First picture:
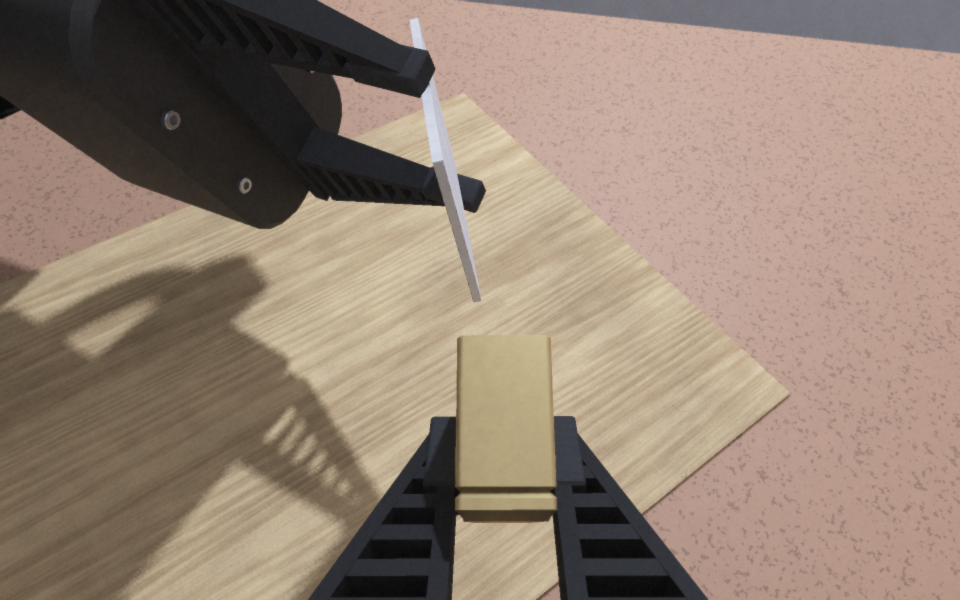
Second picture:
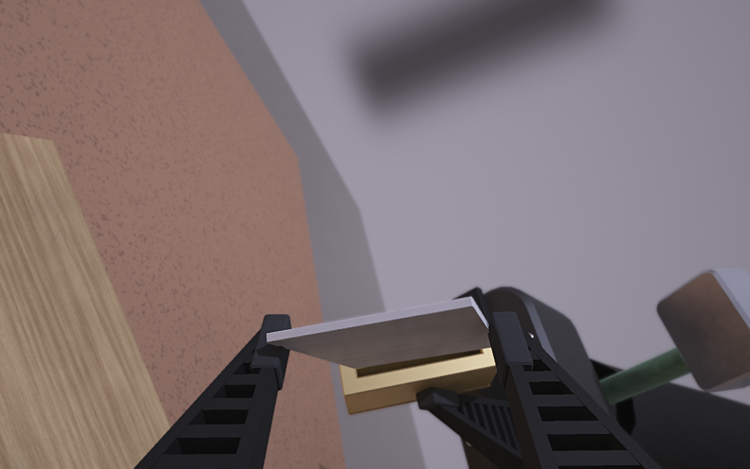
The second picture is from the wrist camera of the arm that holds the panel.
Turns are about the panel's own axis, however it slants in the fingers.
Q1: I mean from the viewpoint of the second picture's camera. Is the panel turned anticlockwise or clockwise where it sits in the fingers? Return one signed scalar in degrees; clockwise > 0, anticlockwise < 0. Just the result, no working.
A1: -6

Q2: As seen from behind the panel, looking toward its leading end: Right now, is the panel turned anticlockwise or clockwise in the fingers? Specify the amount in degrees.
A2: anticlockwise, 6 deg
